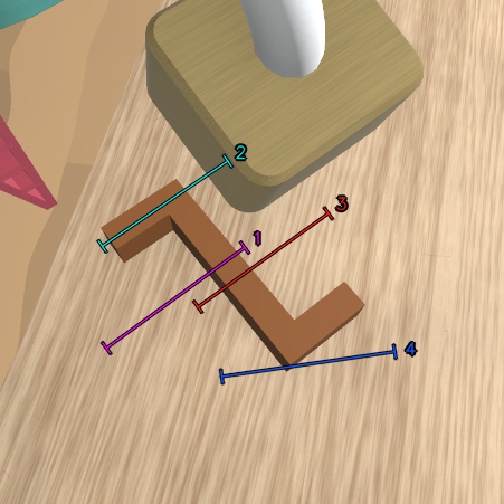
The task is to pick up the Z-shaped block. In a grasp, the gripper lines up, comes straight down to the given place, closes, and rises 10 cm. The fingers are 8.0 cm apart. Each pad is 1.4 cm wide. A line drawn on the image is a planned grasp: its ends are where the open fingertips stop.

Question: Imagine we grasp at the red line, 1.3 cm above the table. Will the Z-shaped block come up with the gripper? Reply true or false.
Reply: true
